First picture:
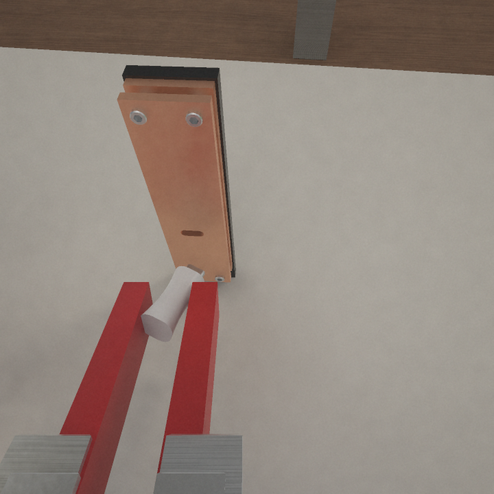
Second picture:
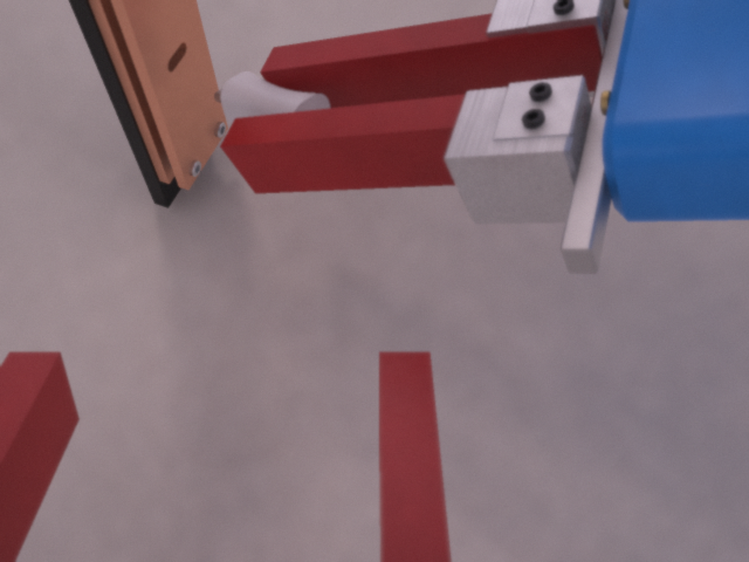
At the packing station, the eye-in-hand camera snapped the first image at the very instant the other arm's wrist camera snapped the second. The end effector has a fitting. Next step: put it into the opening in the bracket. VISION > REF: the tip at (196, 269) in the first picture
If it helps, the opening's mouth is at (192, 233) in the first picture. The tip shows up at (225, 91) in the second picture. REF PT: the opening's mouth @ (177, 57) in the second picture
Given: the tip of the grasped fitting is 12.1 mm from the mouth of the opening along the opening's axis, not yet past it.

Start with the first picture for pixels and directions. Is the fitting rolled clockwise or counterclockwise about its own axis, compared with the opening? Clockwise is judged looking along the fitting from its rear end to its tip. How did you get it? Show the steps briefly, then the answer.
Across its tip, its midline runs from (188, 265) to (204, 273)
Matched to the opening, that would run from (187, 266) to (204, 271)
So it's rolled about 14° clockwise
Answer: clockwise

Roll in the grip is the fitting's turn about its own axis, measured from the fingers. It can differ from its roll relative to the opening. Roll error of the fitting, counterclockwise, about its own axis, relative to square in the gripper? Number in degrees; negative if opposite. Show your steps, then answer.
Across its tip, its midline runs from (188, 265) to (204, 273)
Square in the fingers, that would run from (187, 267) to (204, 271)
So it's rolled about 17° clockwise
Answer: -17

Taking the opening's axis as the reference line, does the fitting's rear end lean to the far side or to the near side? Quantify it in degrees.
14 degrees to the near side

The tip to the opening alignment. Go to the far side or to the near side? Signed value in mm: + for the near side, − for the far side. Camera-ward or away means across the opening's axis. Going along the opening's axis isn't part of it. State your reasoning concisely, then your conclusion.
The first picture: tip at (196, 269), opening at (192, 233)
The second picture: tip at (225, 91), opening at (177, 57)
Let g be the gap along the axis, d the offset away from the first picture's camera, and s the offset to the right in the first picture
s ≈ 4.7 mm
In the first picture it looks 16.0 mm out along the axis: 0.83 g + 0.55 d - 0.01 s = 16.0
In the second picture it looks 5.8 mm across the axis (down is positive): 0.8 d - 0.6 s = 5.8
Solving: g = 12.2 mm, d = 10.8 mm
Answer: 10.8

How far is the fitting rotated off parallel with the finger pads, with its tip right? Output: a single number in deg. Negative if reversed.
20

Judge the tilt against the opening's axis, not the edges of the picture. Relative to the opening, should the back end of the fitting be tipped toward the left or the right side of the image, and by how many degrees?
Toward the right side, 19 degrees

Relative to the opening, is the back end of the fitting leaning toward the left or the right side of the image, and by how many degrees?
Toward the left side, 19 degrees
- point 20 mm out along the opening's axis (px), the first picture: (185, 271)
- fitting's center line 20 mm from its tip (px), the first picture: (175, 298)
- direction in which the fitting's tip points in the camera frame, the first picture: [0.34, -0.59, 0.73]
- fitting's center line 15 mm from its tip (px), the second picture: (258, 103)
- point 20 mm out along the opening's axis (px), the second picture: (239, 75)
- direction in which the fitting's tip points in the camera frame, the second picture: [-0.75, -0.35, 0.56]
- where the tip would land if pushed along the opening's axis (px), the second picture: (189, 81)
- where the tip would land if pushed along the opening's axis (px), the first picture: (200, 247)

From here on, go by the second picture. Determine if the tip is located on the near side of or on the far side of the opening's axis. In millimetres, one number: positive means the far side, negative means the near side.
10.3

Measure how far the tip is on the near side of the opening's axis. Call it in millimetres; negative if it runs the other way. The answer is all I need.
-10.3
